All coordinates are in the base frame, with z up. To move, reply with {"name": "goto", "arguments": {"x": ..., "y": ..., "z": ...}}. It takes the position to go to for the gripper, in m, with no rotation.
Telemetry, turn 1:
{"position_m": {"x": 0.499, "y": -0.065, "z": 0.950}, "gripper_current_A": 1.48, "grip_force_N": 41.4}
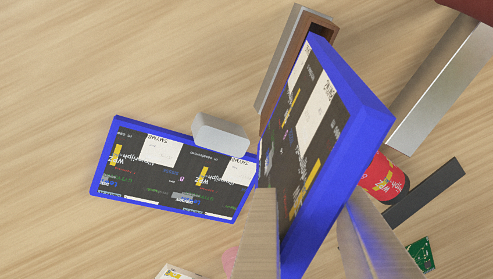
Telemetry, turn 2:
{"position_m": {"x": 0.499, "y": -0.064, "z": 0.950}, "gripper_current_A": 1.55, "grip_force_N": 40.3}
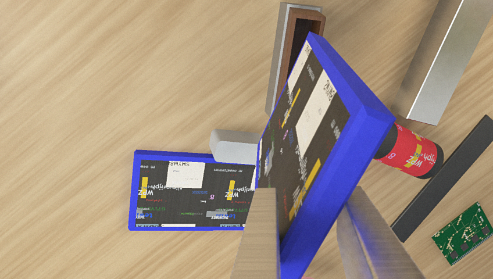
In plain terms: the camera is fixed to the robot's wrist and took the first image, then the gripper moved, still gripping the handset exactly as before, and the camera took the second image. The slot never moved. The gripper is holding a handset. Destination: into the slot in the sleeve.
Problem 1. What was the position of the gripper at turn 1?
{"x": 0.499, "y": -0.065, "z": 0.950}
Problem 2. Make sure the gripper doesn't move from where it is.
{"name": "goto", "arguments": {"x": 0.499, "y": -0.064, "z": 0.950}}
